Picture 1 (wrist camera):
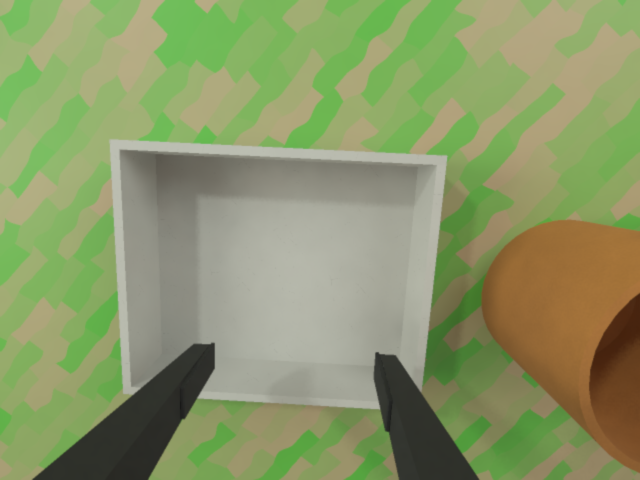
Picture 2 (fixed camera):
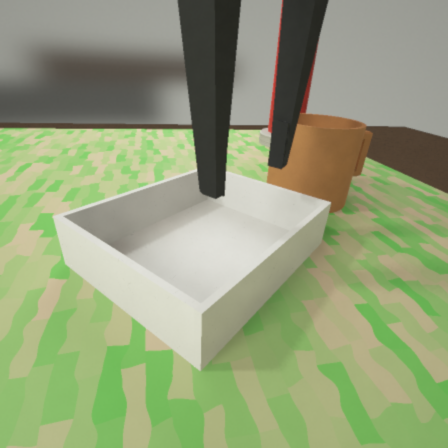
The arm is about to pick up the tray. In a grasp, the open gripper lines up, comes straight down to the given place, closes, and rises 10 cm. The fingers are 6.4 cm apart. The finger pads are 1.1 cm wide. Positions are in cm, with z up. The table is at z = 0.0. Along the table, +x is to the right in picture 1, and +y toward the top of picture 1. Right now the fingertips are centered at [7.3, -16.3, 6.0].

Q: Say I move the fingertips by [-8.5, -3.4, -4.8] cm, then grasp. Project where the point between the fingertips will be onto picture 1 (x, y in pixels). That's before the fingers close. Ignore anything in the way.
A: [149, 370]

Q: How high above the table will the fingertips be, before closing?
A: 1.2 cm

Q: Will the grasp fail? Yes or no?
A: Yes

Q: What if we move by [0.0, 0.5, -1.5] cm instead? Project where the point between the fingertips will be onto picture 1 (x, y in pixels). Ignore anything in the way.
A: [297, 332]

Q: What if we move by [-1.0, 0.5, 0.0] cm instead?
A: [269, 347]

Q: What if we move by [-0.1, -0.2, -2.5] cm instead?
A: [297, 337]
